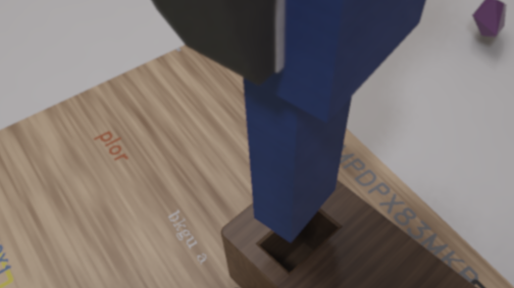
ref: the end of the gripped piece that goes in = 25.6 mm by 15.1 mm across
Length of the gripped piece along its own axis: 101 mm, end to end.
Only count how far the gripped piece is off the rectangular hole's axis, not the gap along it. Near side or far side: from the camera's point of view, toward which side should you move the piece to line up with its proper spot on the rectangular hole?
Near side
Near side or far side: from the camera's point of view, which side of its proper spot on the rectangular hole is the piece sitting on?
Far side
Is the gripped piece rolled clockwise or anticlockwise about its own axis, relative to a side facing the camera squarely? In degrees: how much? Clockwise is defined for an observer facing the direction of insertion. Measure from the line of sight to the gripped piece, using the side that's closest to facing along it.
clockwise, 33°
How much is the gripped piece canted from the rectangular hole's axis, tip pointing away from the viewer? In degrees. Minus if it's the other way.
0
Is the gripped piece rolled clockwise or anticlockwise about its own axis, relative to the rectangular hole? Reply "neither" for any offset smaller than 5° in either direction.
anticlockwise
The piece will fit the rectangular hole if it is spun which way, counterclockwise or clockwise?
clockwise
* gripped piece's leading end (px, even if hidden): x=295, y=204
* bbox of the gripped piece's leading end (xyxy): [256, 171, 332, 241]
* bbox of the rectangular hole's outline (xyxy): [258, 201, 338, 272]
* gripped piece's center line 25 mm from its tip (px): x=297, y=160
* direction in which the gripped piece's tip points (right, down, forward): [0.03, 0.55, 0.84]
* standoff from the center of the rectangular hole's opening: 17 mm
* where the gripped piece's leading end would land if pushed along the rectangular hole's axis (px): x=293, y=229
